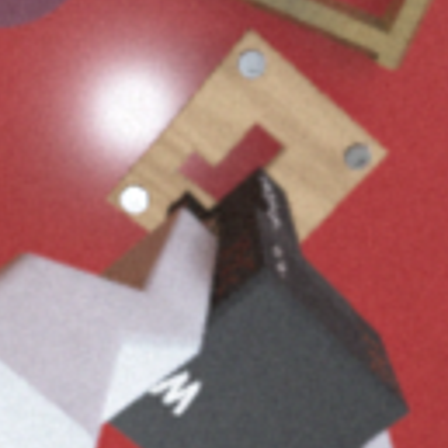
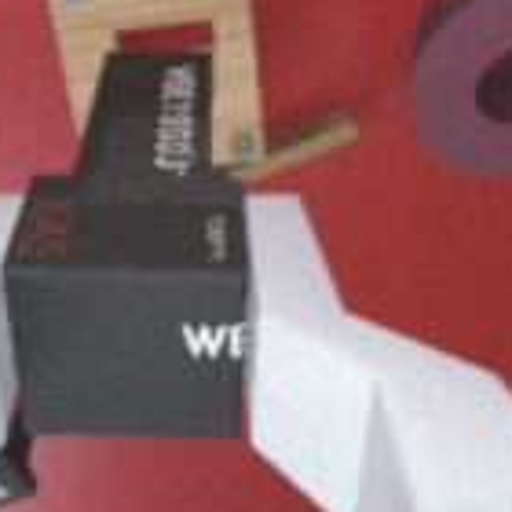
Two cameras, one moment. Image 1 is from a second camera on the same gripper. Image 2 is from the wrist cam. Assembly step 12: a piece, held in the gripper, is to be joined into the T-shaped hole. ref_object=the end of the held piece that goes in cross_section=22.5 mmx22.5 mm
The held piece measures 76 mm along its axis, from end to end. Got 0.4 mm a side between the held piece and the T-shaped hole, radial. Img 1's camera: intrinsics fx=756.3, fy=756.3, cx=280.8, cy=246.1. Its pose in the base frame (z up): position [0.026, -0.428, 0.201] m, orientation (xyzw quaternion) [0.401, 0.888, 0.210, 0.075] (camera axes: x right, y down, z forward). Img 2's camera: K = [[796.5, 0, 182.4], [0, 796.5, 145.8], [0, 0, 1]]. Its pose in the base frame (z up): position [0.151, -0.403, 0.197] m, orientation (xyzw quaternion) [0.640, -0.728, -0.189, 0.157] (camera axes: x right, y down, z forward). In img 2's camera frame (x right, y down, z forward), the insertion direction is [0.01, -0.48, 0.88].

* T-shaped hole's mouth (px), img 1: (240, 168)
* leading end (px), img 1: (236, 210)
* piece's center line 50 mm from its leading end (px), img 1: (246, 319)
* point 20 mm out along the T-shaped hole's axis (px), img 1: (239, 198)
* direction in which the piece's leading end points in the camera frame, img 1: [-0.09, -0.42, 0.91]
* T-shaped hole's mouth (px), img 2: (170, 71)
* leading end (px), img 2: (160, 98)
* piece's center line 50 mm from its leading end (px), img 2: (142, 242)
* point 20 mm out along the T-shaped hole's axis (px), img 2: (168, 107)
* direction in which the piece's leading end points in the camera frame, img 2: [0.03, -0.52, 0.85]
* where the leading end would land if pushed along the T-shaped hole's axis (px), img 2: (163, 62)
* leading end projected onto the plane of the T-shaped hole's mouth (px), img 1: (238, 178)

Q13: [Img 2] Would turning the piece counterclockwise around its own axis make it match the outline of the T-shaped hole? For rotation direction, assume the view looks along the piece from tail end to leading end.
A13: yes

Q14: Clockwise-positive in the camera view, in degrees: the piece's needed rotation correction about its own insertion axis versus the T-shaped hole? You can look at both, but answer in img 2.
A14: -7.5°

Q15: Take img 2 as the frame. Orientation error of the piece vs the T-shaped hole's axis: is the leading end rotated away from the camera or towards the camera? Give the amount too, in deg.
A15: towards, 3.0 degrees

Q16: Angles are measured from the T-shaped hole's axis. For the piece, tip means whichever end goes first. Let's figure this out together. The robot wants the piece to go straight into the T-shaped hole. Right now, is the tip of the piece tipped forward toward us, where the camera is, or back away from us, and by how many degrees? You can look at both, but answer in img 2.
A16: Forward toward us, 3.0 degrees.

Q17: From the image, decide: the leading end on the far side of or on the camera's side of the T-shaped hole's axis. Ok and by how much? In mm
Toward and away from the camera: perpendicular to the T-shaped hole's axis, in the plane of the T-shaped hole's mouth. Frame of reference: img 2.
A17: camera's side, 2.1 mm

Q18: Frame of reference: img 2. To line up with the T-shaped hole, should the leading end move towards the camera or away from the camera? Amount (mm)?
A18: away, 2.1 mm
